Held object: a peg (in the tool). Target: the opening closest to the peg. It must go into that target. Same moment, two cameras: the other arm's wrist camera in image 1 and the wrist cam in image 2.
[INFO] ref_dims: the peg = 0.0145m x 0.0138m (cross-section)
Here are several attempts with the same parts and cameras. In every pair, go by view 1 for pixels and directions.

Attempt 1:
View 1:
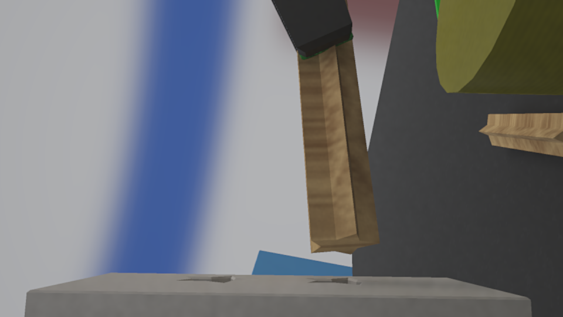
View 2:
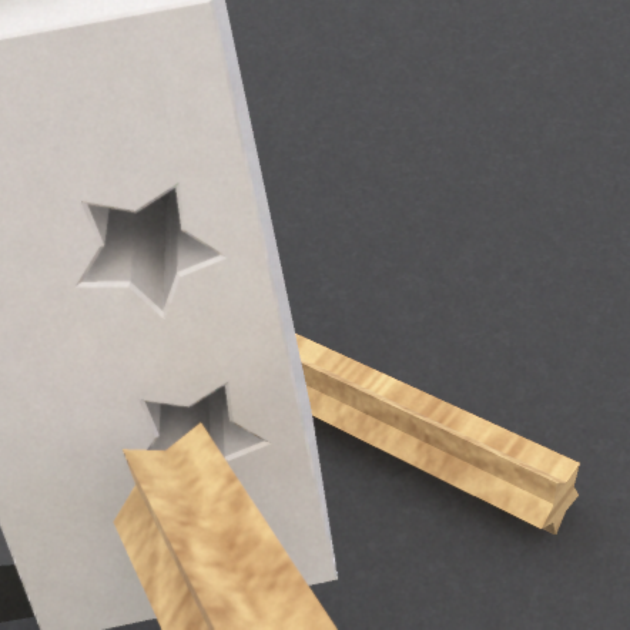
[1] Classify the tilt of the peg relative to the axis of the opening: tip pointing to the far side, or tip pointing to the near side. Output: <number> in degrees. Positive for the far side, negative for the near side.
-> -17
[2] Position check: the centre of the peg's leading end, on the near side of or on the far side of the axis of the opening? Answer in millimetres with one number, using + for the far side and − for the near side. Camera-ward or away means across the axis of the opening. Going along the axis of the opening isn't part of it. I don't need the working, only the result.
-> -2.8
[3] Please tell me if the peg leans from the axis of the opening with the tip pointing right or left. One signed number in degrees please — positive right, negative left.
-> 5
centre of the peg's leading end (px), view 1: (341, 245)
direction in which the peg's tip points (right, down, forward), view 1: [0.04, 0.89, -0.45]
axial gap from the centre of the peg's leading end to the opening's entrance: 7.1 mm

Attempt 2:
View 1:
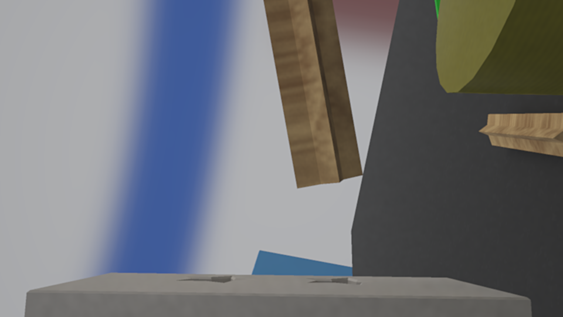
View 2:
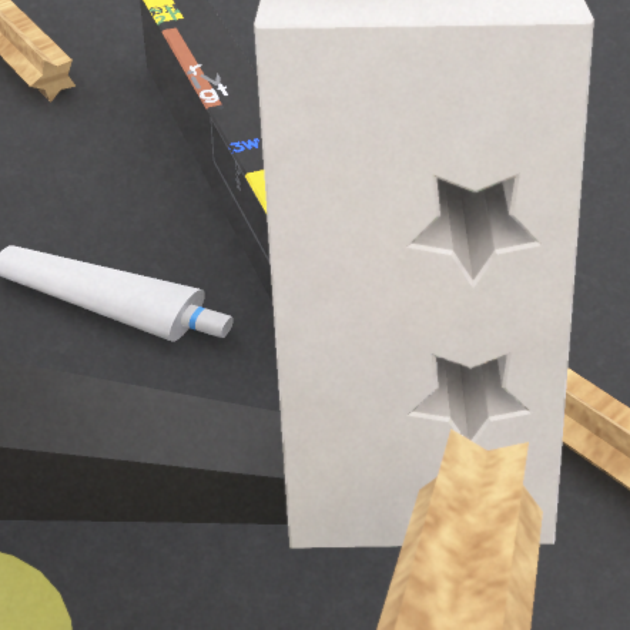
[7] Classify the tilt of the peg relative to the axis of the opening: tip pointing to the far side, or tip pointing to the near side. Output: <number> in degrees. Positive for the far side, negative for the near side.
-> 12
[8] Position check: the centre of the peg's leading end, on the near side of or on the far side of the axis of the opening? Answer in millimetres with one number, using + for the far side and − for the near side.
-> -0.3
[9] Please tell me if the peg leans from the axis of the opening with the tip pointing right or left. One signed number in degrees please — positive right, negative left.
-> 10
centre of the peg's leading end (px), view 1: (326, 181)
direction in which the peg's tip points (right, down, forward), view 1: [0.18, 0.98, 0.03]
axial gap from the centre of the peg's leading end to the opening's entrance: 20.3 mm

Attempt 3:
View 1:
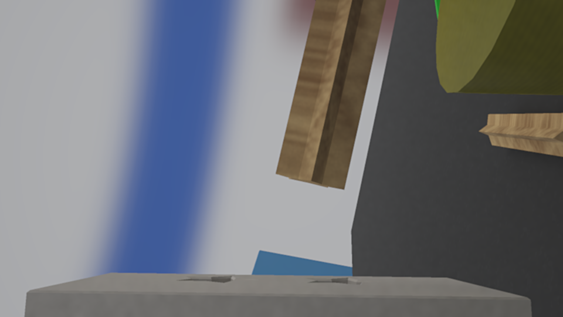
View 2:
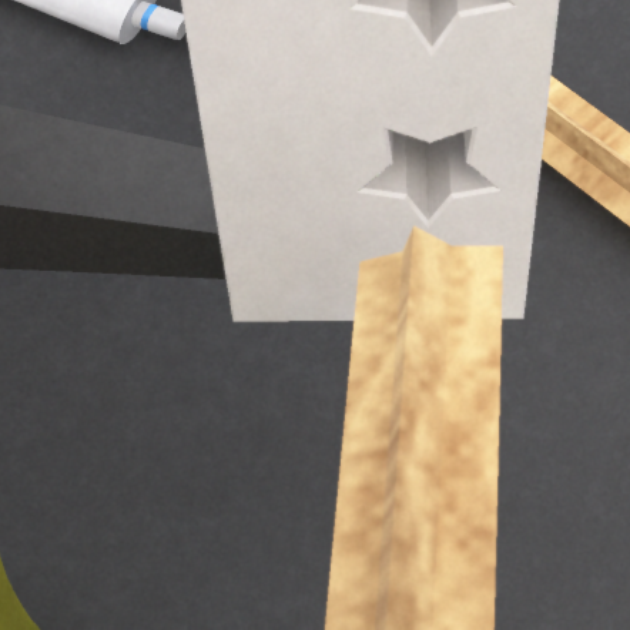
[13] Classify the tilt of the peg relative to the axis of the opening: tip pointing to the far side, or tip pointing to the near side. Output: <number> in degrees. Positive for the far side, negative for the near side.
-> 3
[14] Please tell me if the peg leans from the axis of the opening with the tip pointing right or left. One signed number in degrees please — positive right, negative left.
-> -13
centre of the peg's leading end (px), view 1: (309, 182)
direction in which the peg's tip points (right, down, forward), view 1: [-0.23, 0.97, -0.08]
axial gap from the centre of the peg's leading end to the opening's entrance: 20.0 mm
